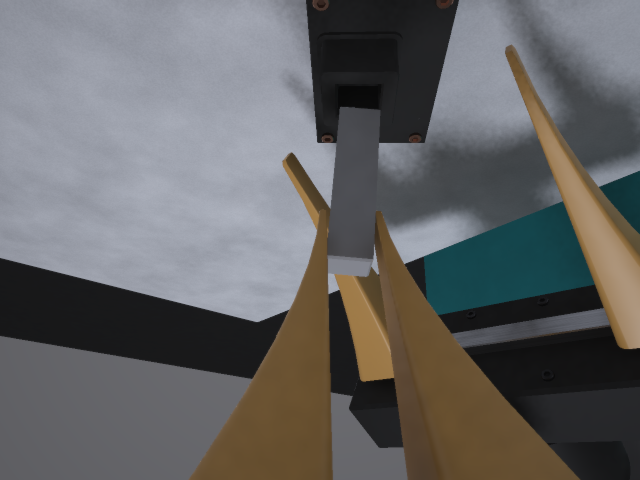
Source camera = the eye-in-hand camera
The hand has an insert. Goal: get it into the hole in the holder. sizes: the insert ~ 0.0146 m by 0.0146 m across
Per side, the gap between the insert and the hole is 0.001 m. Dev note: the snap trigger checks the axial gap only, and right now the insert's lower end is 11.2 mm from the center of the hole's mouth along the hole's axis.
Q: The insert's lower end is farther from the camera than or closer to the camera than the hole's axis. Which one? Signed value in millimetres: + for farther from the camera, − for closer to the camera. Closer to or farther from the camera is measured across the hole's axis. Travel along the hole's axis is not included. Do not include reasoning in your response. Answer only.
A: -2.1
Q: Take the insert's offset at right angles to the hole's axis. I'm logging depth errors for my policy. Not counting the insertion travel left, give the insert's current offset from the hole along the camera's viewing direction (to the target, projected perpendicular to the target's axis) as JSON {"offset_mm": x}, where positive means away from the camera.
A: {"offset_mm": -2.1}
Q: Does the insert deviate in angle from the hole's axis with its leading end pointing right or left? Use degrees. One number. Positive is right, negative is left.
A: 3.3
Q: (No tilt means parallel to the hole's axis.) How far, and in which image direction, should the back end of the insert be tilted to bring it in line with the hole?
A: 3.3° to the right
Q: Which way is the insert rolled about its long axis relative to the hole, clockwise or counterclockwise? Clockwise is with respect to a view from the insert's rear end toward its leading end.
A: Clockwise
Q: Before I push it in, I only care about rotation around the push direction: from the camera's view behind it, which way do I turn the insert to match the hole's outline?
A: Counterclockwise
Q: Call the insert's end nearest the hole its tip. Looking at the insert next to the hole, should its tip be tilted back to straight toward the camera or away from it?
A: Its tip should be tilted back away from the camera.
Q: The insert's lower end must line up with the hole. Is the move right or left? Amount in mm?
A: 0.0 mm
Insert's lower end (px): [358, 120]
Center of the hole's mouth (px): [358, 101]
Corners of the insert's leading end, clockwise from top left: [342, 106], [378, 109], [374, 132], [340, 129]
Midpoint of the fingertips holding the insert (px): [349, 219]
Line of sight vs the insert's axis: 50.6°
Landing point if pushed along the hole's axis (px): [358, 97]
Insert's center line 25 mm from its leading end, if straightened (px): [358, 175]
